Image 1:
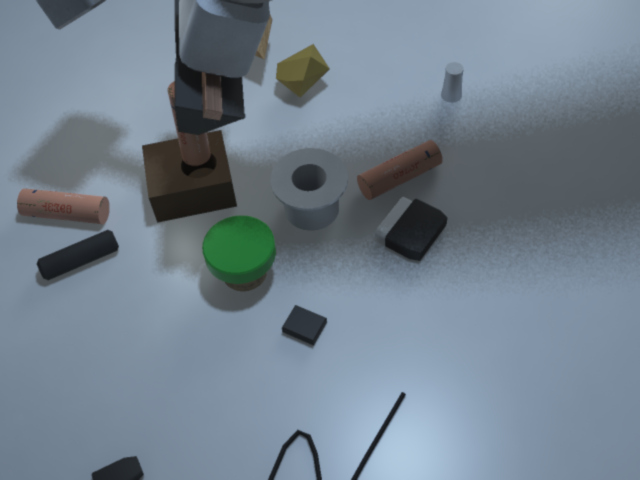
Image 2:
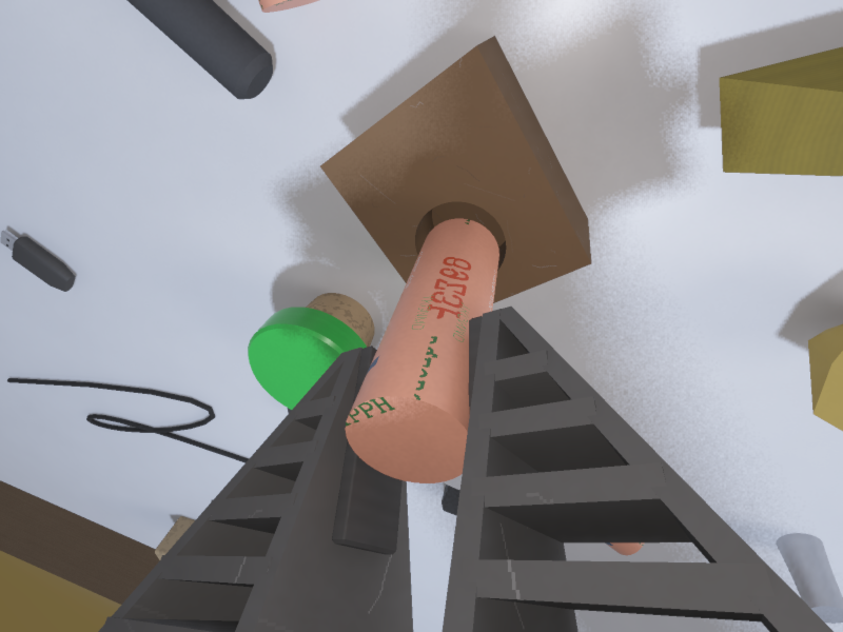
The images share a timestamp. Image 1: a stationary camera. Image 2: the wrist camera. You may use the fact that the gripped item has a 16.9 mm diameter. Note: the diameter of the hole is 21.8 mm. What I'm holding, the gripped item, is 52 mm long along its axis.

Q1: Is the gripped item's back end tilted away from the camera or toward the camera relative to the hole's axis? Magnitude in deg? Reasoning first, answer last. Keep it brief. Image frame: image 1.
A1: Tip at (196, 155)
10 mm back along its center line: (193, 143)
If it were straight, that would be at (193, 144)
The difference has a component of 0.7 px away from the camera
At about 1.26 px/mm, that's 0.7 / 1.26 = 0.6 mm
Its back end leans asin(0.6 / 10) = 3° that way, so its tip points toward the camera
So: Away, 3 degrees

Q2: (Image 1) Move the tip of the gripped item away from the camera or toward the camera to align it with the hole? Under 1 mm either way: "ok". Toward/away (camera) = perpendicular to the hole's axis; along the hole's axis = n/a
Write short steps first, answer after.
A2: Image 1: tip at (196, 155), hole at (198, 164)
Image 2: tip at (460, 254), hole at (459, 246)
Let g be the gap along the axis, d the offset away from image 1's camera, and s the offset to the right in image 1
s ≈ 0.0 mm
In image 1 it looks 5.4 mm out along the axis: 0.66 g + 0.75 d = 5.4
In image 2 it looks 1.5 mm out along the axis: 0.48 g - 0.74 d + 0.48 s = 1.5
Solving: g = 6.0 mm, d = 1.9 mm
So: Toward

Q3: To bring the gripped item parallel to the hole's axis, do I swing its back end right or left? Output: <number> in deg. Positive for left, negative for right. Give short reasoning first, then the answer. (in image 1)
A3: Tip at (196, 155)
10 mm back along its center line: (193, 143)
If it were straight, that would be at (193, 144)
The difference has a component of 0.7 px right
At about 1.71 px/mm, that's 0.7 / 1.71 = 0.4 mm
Its back end leans asin(0.4 / 10) = 2° that way, so its tip points left
So: 2
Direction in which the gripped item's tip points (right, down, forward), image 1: [0.02, 0.62, 0.78]
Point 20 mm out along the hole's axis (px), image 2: (439, 291)
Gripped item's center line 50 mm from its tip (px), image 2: (411, 431)
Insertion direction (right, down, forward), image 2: [0.26, -0.57, 0.78]
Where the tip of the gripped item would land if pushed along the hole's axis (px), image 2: (465, 242)
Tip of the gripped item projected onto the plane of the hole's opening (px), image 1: (198, 161)

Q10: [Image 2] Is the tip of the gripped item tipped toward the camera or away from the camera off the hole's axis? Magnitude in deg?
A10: Away, 1 degree

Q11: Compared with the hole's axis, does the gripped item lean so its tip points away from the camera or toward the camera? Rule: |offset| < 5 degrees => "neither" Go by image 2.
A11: neither
